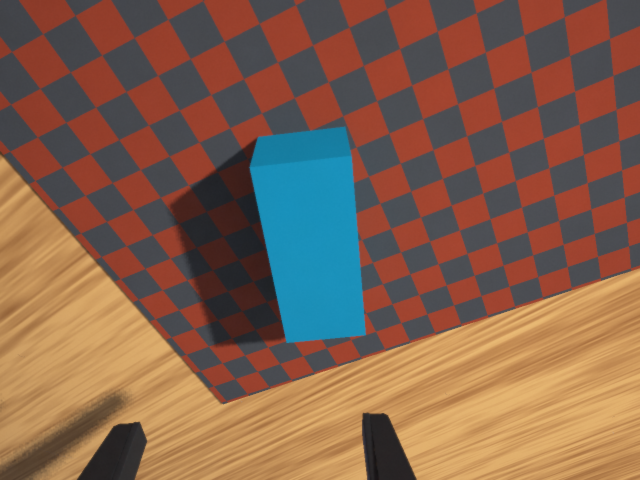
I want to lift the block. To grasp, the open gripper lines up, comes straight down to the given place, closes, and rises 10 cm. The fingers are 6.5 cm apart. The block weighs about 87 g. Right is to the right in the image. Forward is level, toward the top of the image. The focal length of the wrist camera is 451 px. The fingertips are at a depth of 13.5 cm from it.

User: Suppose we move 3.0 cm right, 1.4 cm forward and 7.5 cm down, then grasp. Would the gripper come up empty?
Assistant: No.

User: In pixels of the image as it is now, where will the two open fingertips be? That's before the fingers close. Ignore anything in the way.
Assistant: (262, 251) and (415, 245)

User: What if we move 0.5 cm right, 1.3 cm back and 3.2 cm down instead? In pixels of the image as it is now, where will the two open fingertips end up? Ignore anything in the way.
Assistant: (190, 375) and (364, 368)

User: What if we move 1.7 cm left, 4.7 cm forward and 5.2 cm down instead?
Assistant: (110, 210) and (302, 202)

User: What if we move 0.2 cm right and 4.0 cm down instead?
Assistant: (181, 335) and (355, 328)
